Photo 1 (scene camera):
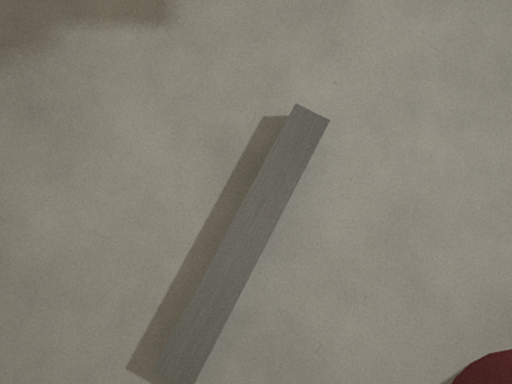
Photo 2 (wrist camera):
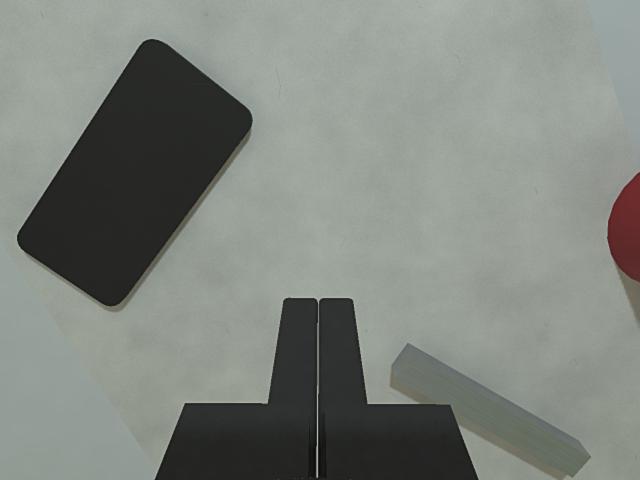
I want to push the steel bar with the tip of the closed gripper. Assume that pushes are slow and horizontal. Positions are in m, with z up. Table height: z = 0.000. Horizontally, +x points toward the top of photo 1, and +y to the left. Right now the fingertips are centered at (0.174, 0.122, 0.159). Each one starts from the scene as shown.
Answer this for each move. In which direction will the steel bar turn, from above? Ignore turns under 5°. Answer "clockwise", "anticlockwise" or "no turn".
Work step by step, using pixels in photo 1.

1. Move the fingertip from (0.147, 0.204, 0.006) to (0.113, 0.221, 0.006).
Center of mass: (246, 239)
Path: (334, 65) to (300, 132)
The line of the push goes through the center of mass.
That leaves almost no lever to turn it.
Answer: no turn

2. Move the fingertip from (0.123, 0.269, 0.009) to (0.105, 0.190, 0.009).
Center of mass: (246, 239)
Path: (198, 109) to (369, 147)
Looking along the push, its line passes 0.054 m left of the center of mass.
Pushing on the left turns it clockwise.
Answer: clockwise

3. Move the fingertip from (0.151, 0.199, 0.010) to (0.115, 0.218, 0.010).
Center of mass: (246, 239)
Path: (344, 52) to (306, 124)
The line of the push goes through the center of mass.
That leaves almost no lever to turn it.
Answer: no turn
